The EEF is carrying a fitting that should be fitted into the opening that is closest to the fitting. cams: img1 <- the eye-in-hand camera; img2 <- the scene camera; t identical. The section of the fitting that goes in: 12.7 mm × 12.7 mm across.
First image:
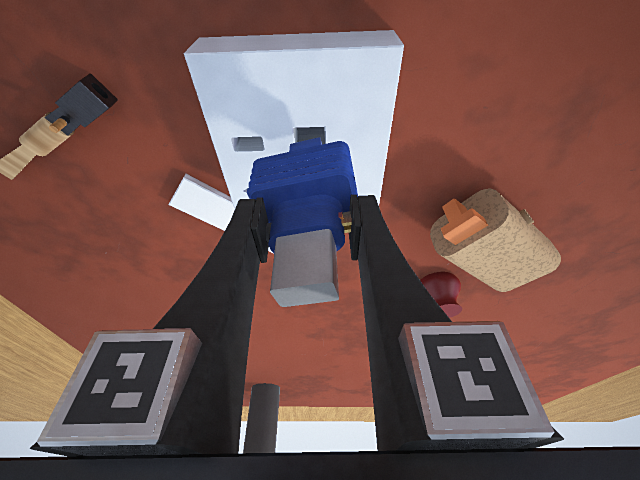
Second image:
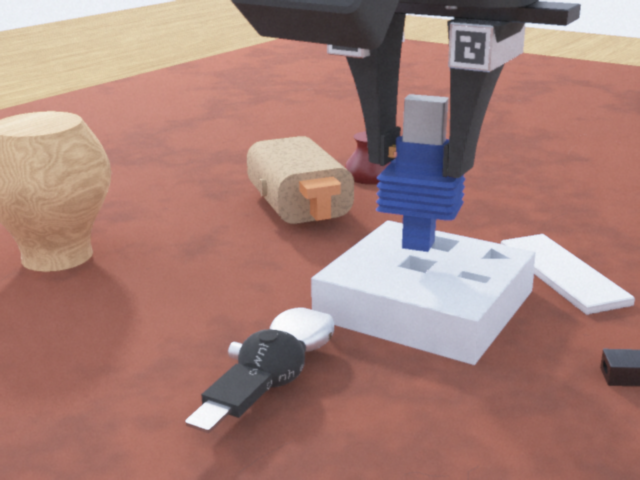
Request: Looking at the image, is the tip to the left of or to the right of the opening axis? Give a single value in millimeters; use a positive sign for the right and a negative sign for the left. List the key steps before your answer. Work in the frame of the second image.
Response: Tip at (418, 245), opening at (417, 263)
Gap along the axis ≈ 9.3 mm
Pushed straight in, it lands at (417, 264)
Its miss has a component of 0.1 px to the right
Scale that way ≈ 2.19 px/mm
Offset = 0.1 / 2.19 = 0.0 mm
Answer: 0.0
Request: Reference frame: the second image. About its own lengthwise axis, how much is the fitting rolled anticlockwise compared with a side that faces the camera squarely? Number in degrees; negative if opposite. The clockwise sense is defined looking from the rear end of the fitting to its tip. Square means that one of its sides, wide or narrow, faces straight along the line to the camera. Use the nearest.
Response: -12
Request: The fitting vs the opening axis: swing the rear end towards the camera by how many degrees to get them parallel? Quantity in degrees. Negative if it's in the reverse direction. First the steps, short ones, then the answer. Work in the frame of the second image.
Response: If it were straight, the fitting would be seen about 66° from end-on
It's seen about 67° from end-on
Its rear end leans 67 - 66 = 1° further from the camera, so its tip points nearer to the camera
Answer: 1
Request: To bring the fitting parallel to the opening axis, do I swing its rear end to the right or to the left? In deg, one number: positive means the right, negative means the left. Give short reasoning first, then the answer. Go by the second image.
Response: Tip at (418, 245)
50 mm back along its center line: (424, 139)
If it were straight, that would be at (422, 140)
The difference has a component of 2.0 px to the right
At about 2.33 px/mm, that's 2.0 / 2.33 = 0.9 mm
Its rear end leans asin(0.9 / 50) = 1° that way, so its tip points to the left
Answer: -1
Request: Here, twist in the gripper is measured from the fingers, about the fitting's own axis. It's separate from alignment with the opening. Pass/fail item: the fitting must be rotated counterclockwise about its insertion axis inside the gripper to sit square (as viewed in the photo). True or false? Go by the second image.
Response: False
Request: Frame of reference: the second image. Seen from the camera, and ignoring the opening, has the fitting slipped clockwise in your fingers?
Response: No
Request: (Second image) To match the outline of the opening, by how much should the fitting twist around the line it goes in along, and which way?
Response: Clockwise, 12°.
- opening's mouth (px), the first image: (309, 142)
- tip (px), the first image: (309, 153)
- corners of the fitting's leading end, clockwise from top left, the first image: (291, 143), (319, 137), (326, 161), (299, 167)
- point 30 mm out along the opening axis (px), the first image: (308, 183)
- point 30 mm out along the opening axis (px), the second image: (419, 203)
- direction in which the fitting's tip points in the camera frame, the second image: [-0.01, 0.92, 0.38]
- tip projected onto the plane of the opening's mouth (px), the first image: (309, 141)
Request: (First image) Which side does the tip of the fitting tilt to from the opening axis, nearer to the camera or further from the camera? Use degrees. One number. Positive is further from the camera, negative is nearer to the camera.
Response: -2
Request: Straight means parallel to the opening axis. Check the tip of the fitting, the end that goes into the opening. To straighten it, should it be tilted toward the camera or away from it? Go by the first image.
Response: Away from it
